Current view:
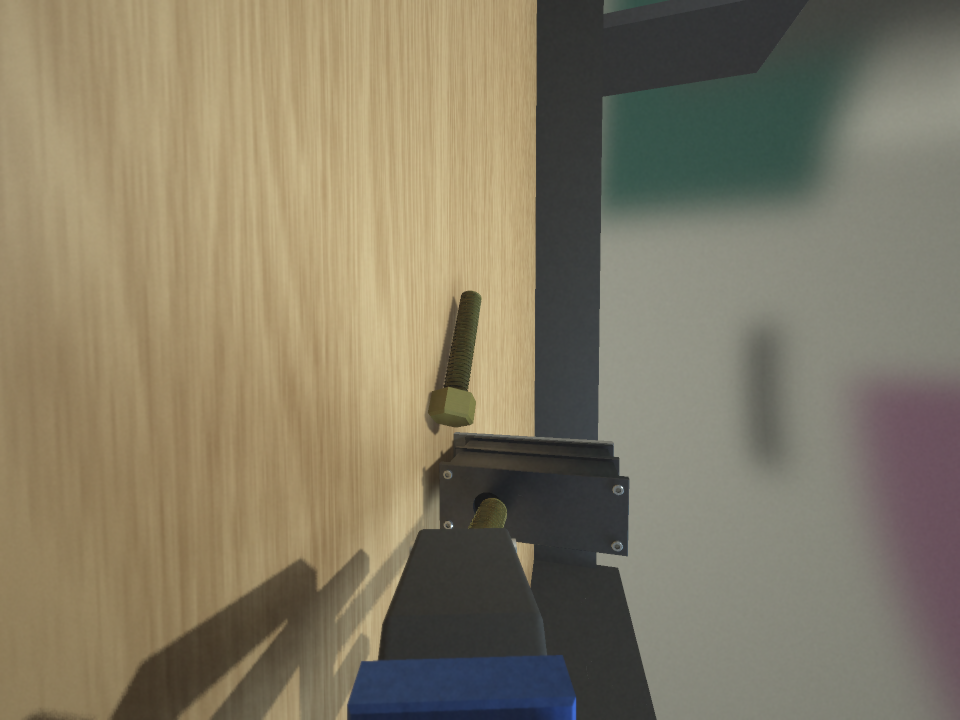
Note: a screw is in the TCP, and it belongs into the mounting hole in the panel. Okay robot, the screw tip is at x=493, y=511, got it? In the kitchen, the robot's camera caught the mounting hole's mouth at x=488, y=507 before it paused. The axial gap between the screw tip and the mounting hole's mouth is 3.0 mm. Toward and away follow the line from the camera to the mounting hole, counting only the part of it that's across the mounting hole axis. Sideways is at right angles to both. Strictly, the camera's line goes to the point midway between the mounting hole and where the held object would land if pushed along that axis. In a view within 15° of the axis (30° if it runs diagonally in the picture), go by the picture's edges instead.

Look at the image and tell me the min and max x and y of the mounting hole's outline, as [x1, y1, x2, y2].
[473, 492, 503, 523]
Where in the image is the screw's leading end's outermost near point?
x=498, y=499
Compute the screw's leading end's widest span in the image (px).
28 px
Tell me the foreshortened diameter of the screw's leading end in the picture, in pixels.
25 px
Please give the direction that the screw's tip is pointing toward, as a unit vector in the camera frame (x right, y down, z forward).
[0.23, -0.03, 0.97]
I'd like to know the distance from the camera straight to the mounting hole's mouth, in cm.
21.0 cm
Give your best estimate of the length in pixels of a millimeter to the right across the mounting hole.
1.9
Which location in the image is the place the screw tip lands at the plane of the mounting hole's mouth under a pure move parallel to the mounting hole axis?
x=494, y=508
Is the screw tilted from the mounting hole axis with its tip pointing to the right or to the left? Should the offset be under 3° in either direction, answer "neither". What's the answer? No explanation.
neither
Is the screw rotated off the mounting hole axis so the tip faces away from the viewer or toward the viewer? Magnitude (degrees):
away, 1°
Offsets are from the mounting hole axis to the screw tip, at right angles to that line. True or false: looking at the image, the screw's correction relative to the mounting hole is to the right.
False
